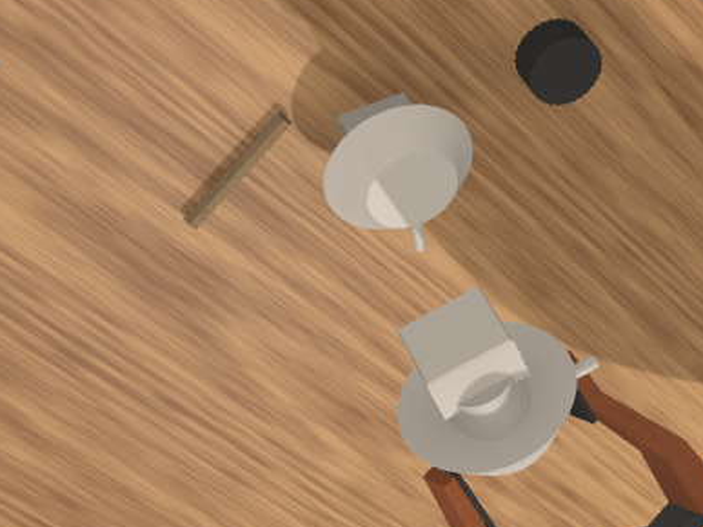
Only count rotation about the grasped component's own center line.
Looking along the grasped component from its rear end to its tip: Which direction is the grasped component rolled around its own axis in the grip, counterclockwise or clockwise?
counterclockwise
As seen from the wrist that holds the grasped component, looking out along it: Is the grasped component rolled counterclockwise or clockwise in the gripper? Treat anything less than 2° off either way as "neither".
counterclockwise
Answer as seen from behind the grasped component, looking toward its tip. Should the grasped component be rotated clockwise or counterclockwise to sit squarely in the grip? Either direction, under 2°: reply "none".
clockwise
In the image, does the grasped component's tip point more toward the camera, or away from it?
toward
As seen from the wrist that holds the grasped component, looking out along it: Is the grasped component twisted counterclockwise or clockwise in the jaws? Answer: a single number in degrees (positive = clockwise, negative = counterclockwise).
-25.1
